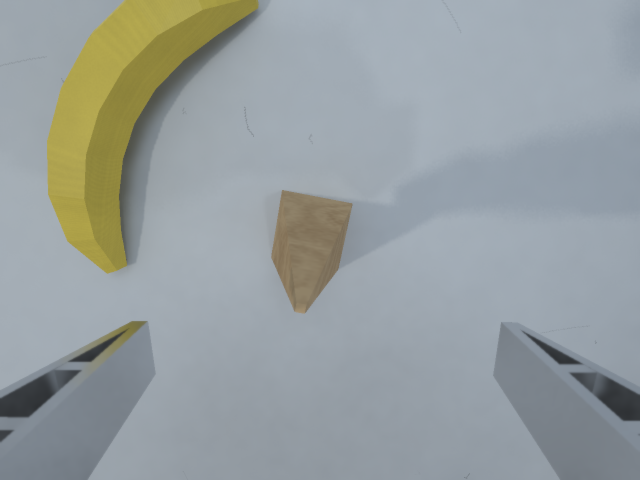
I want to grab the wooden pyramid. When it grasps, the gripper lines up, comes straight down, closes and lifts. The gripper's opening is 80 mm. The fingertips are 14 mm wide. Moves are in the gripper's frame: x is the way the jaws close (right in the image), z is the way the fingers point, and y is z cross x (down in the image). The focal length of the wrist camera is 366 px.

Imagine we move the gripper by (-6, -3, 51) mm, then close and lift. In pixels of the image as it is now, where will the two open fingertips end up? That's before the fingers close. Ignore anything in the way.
(196, 260) and (416, 261)

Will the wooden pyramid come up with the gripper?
Yes

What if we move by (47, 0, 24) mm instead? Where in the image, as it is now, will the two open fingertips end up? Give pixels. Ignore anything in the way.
(348, 303) and (622, 303)

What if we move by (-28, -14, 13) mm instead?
(59, 272) and (369, 273)
